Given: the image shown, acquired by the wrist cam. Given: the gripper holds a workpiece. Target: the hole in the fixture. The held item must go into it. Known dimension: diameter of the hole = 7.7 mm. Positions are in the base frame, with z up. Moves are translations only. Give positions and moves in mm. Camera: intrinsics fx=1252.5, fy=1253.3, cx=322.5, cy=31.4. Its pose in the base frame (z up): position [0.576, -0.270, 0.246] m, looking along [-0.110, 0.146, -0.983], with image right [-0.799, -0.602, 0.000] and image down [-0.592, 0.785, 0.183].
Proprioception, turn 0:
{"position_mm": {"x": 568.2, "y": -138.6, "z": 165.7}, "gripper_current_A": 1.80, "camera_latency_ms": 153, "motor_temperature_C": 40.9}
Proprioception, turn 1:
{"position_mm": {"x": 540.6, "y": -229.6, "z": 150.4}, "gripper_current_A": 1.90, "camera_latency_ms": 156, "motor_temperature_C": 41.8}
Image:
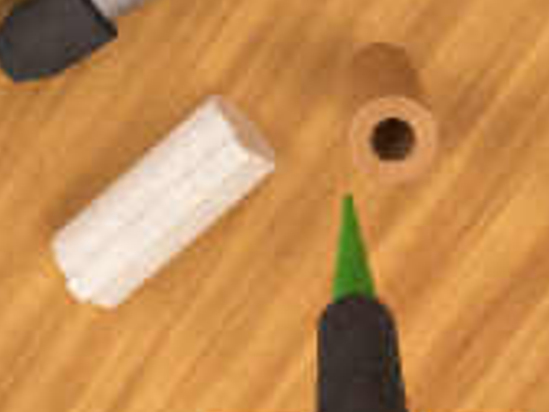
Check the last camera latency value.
156 ms
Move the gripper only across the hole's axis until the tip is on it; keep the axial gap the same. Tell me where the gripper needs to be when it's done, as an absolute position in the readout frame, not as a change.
{"x": 533.2, "y": -233.3, "z": 150.4}
